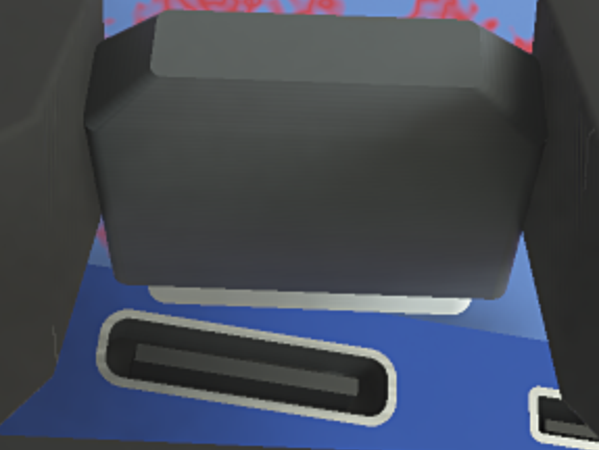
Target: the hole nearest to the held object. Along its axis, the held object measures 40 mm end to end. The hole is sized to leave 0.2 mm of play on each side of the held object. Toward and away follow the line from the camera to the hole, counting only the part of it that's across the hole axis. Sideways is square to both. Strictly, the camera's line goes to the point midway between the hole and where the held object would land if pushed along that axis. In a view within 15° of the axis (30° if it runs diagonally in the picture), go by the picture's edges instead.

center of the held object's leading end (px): x=309, y=280
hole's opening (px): x=249, y=367
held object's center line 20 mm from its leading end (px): x=312, y=176
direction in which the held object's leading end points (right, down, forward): [0.00, 0.66, 0.75]
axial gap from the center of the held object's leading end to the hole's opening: 23.6 mm
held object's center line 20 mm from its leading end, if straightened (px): x=358, y=195
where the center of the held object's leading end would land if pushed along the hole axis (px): x=263, y=358
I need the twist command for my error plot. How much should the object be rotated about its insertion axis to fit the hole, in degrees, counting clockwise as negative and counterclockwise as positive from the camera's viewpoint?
-2°
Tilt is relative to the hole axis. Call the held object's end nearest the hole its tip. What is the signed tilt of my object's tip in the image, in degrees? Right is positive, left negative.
13°
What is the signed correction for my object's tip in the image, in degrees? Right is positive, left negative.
-13°
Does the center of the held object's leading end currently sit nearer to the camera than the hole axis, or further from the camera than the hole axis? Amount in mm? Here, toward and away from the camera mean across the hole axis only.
1.8 mm further
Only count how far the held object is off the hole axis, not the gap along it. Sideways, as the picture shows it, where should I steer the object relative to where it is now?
Further left
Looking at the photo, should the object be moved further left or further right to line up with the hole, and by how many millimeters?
Further left, 0.9 mm
